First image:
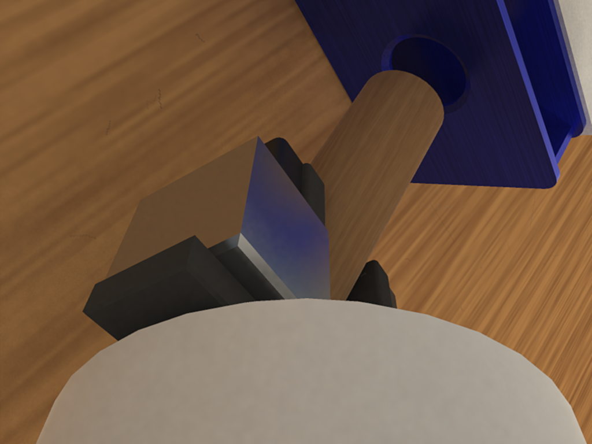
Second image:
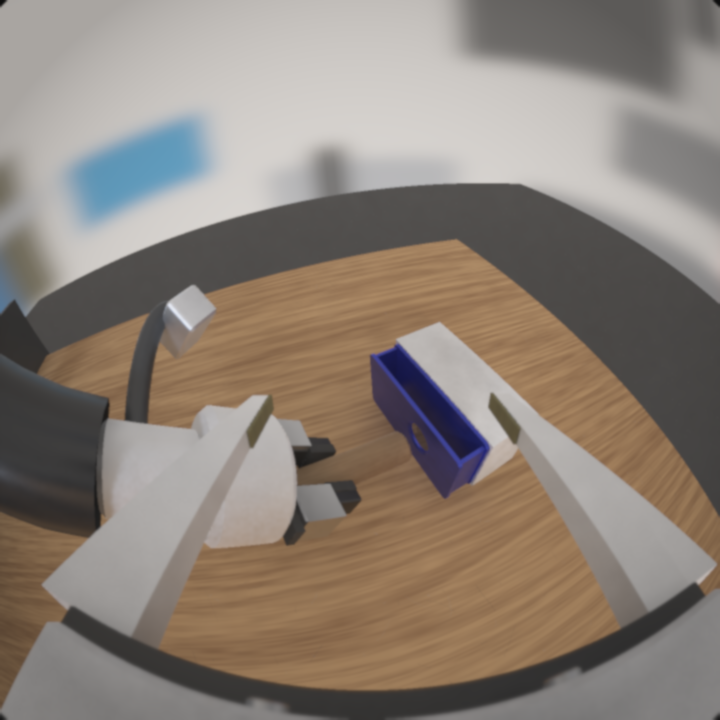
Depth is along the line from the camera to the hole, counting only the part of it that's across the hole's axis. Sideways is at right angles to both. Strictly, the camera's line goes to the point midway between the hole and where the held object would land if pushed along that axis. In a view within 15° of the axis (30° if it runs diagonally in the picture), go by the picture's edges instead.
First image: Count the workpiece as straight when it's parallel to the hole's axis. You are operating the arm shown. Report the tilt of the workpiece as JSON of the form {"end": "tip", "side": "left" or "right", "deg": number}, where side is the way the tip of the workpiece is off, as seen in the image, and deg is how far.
{"end": "tip", "side": "left", "deg": 3}

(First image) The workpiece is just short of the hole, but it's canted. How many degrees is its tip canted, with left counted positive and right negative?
+3°

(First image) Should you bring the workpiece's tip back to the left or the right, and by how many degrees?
The right, 3°

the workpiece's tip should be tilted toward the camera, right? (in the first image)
yes

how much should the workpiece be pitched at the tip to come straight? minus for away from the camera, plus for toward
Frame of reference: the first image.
+5°

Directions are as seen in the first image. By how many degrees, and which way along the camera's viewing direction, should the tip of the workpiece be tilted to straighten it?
5° toward the camera
